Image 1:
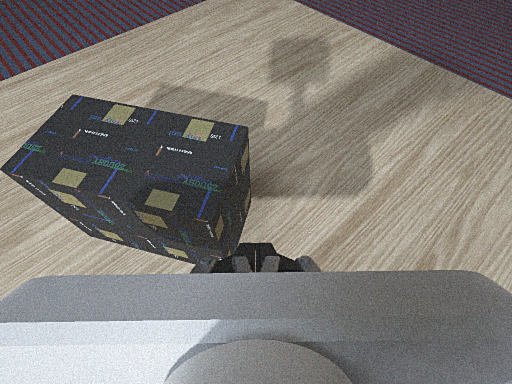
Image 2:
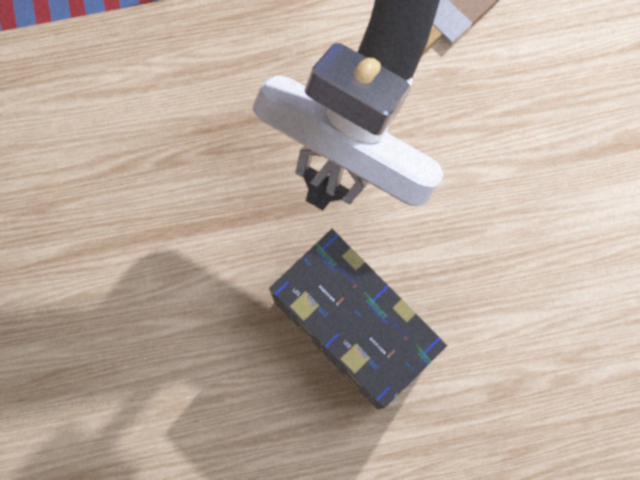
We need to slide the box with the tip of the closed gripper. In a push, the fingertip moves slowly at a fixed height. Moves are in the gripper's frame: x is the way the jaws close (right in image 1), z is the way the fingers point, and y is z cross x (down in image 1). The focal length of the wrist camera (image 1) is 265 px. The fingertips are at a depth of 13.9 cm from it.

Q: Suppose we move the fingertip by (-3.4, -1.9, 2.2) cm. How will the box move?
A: It slides along with almost no turn.
